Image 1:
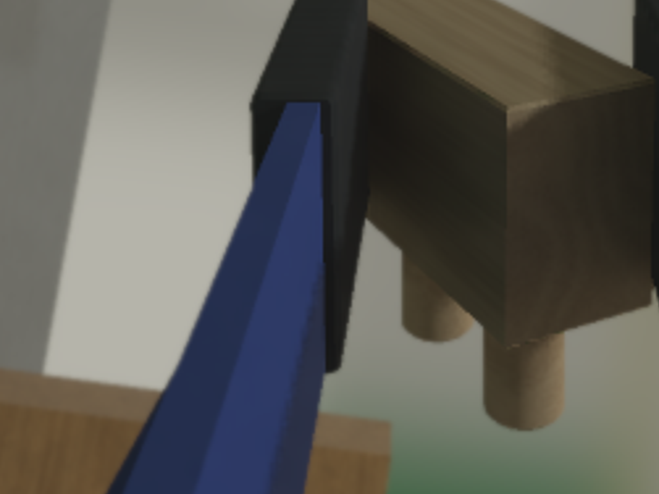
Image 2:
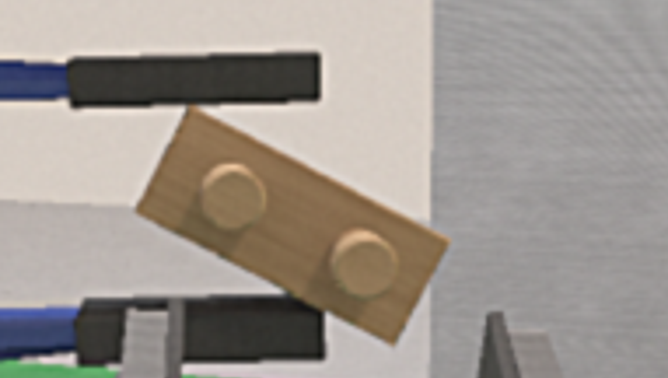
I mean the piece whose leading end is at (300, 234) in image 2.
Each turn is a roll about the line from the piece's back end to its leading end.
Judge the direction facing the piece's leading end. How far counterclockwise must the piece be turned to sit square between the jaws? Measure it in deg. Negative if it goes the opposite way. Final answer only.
+28.7

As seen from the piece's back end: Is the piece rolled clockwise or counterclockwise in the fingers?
counterclockwise

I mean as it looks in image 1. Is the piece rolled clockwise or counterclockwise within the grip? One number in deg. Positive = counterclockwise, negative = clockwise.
+28.7

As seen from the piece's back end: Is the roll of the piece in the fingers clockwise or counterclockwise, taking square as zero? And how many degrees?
counterclockwise, 28.7°
